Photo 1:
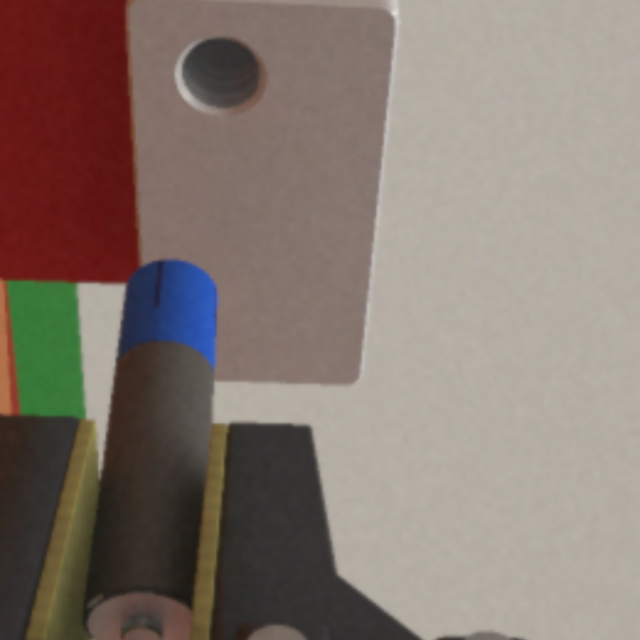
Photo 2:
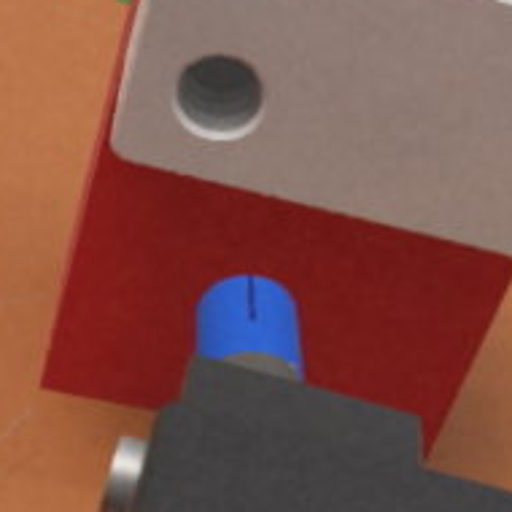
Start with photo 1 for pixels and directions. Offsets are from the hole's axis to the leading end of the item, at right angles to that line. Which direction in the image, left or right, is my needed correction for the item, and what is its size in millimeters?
Right, 3 mm

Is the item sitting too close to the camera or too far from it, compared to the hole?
Too far

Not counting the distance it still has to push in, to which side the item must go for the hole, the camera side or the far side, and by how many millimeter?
To the camera side, 5 mm.

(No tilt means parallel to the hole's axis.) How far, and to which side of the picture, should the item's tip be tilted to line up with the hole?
2° to the right
